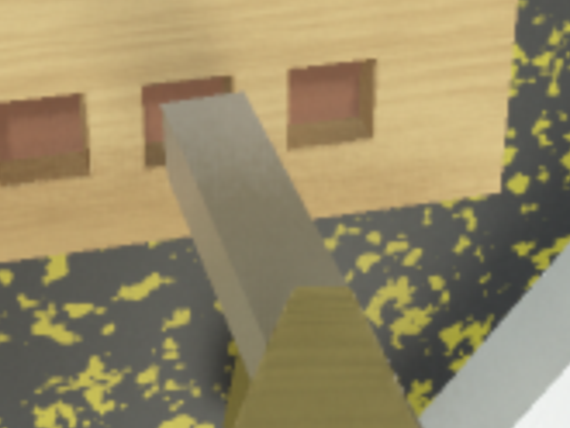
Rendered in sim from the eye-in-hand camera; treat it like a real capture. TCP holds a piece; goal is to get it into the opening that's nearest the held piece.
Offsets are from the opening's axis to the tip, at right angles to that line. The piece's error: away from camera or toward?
Away from the camera.
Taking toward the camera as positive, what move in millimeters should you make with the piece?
0.8 mm
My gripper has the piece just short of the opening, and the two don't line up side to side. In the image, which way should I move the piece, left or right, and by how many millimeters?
Left, 1.2 mm
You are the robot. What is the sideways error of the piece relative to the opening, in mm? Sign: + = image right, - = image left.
+1.2 mm
